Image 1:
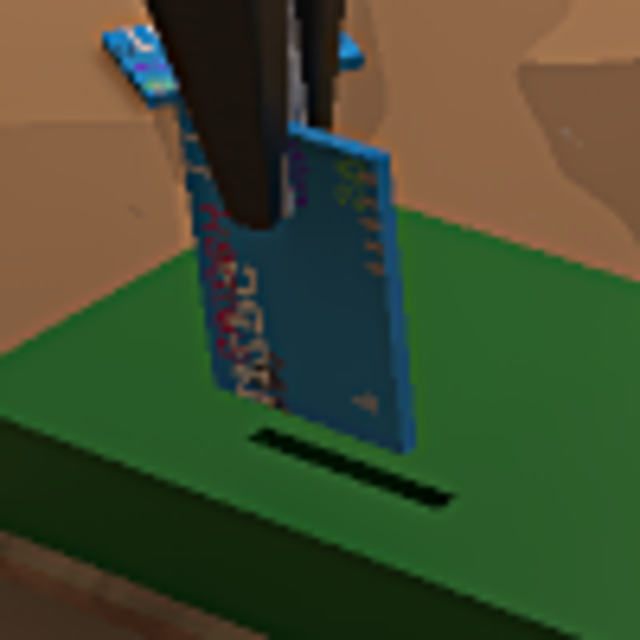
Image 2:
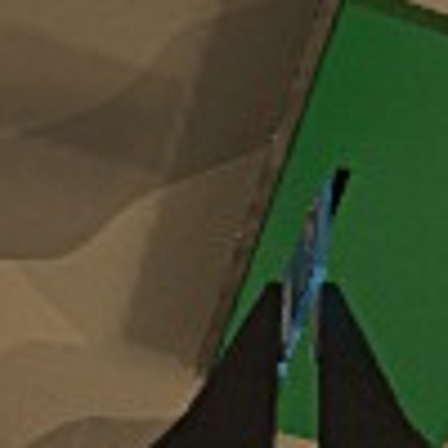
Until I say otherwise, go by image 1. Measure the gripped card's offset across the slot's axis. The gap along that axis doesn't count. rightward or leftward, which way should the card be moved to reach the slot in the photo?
rightward
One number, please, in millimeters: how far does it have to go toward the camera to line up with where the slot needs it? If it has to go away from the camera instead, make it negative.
-3 mm
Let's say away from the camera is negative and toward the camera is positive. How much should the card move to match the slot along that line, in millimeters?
-3 mm
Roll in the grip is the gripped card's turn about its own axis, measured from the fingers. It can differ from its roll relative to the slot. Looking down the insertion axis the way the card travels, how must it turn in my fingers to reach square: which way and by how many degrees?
Counterclockwise, 18 degrees
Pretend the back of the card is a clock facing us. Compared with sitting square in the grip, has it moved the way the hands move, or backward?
It has moved the way the hands move, 18°.
